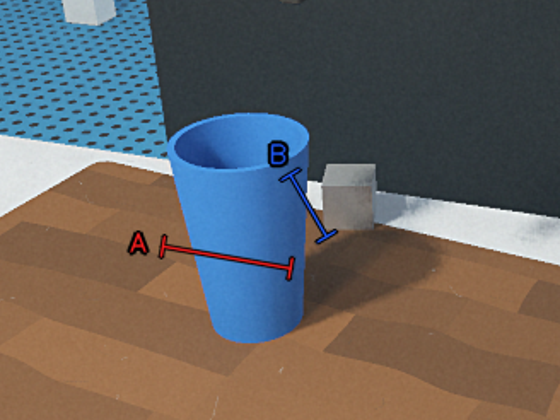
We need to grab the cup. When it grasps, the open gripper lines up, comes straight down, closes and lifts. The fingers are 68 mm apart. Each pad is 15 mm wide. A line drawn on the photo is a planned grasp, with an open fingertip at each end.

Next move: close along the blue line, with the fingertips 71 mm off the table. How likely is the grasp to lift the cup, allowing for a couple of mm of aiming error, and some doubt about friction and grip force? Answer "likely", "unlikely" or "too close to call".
unlikely
